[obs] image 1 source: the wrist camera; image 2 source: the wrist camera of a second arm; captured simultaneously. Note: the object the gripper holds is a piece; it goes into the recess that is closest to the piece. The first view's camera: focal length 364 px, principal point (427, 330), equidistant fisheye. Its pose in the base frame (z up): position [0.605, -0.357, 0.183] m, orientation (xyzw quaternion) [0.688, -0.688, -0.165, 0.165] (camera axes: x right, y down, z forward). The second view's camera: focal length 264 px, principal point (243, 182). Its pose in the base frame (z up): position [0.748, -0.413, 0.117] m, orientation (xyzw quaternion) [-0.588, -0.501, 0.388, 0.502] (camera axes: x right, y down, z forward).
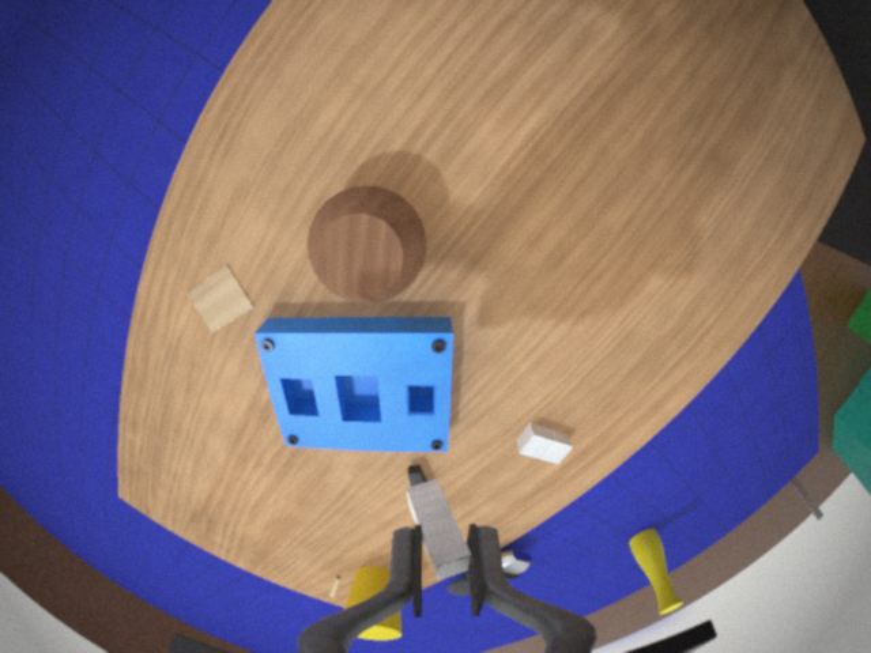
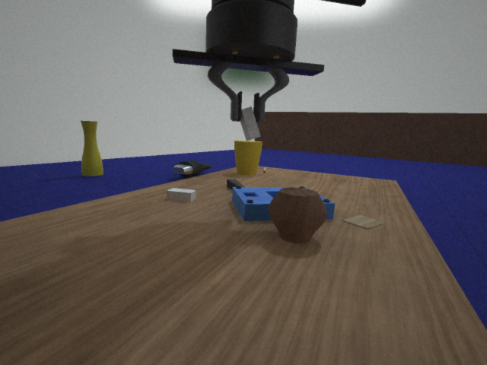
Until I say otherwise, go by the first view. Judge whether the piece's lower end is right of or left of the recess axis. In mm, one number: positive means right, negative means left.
1

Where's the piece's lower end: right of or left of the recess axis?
right

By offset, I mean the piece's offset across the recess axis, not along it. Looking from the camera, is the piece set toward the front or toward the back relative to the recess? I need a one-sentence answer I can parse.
It is set toward the front.

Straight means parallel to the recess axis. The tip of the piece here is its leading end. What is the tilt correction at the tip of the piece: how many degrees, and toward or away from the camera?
6.5° away from the camera

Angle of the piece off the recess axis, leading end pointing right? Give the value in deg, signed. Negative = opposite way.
-19.4

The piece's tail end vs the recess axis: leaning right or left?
right

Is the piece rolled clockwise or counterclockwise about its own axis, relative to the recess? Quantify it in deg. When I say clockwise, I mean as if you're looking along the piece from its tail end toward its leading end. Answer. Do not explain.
counterclockwise, 4.8°

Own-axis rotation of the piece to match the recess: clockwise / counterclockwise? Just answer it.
clockwise
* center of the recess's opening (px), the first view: (421, 400)
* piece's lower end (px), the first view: (422, 494)
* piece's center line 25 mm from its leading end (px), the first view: (451, 561)
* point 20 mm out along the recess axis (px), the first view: (420, 431)
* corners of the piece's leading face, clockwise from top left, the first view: (405, 488), (436, 478), (437, 499), (410, 508)
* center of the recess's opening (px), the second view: (250, 194)
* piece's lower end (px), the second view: (253, 138)
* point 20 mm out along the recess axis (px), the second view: (251, 174)
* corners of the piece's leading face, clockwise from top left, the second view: (246, 141), (250, 139), (260, 136), (255, 138)
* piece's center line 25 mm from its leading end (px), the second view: (245, 112)
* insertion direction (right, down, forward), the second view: [-0.05, 0.98, 0.19]
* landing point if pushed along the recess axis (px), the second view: (250, 195)
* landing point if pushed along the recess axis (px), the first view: (423, 395)

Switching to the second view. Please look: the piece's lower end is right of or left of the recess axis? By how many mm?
0 mm
